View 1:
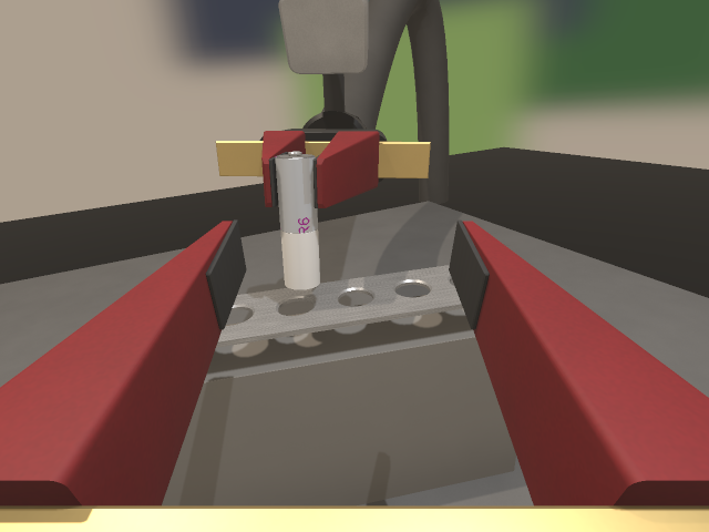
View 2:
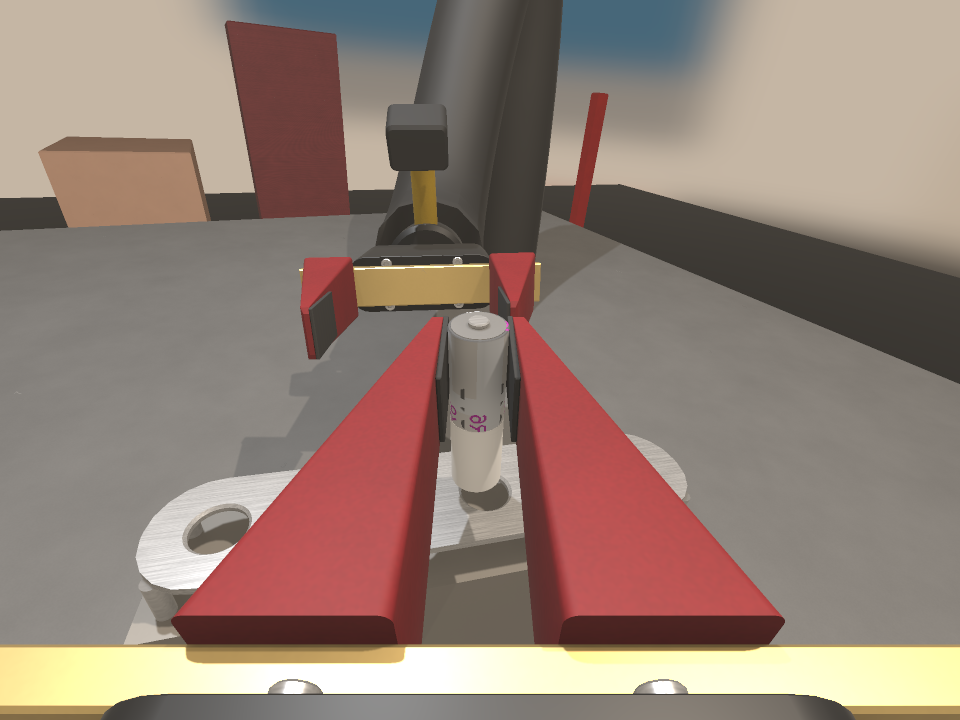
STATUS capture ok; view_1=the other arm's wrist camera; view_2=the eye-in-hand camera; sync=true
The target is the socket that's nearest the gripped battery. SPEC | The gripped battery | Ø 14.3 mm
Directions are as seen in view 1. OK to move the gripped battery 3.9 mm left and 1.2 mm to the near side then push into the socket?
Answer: Not yet. Swing the gripped battery's rear end 4° left, pivoting on its lower end. Then make that move, and guide it straight in.
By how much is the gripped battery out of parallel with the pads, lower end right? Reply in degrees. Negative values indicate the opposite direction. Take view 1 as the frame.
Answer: 1
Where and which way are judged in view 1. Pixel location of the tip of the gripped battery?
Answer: [302, 283]
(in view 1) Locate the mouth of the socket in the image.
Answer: [295, 305]
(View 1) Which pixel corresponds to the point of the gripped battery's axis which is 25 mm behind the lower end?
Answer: [299, 223]
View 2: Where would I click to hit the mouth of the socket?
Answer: [485, 489]
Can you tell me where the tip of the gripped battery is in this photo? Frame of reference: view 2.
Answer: [476, 473]
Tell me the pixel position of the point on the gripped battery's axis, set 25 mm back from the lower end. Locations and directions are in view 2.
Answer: [477, 408]
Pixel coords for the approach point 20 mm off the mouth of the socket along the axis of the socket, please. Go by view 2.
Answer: [490, 440]
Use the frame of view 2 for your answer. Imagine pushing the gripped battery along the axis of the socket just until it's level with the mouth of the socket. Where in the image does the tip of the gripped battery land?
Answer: [474, 494]
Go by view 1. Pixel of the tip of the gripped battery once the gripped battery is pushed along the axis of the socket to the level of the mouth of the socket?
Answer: [305, 302]
